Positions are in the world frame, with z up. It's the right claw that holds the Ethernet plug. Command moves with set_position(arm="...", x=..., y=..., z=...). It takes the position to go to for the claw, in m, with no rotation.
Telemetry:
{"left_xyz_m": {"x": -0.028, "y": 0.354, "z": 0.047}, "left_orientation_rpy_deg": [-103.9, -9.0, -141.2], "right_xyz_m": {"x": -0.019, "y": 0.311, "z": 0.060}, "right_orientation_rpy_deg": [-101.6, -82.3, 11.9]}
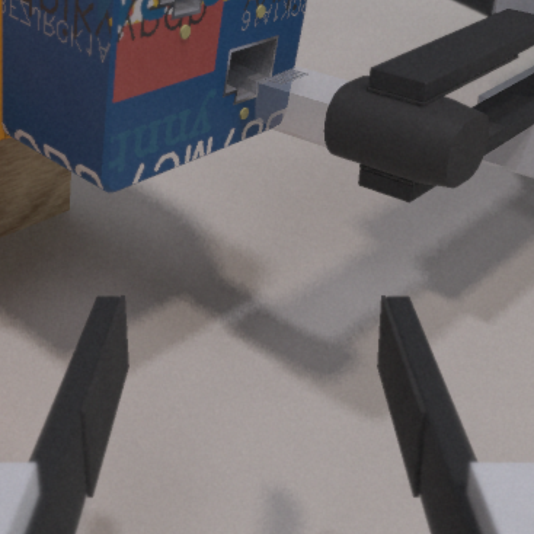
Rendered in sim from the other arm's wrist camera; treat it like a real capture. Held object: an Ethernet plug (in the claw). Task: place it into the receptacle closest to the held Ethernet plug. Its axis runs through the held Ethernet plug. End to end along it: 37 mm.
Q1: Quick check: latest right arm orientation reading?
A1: [-101.6, -82.3, 11.9]
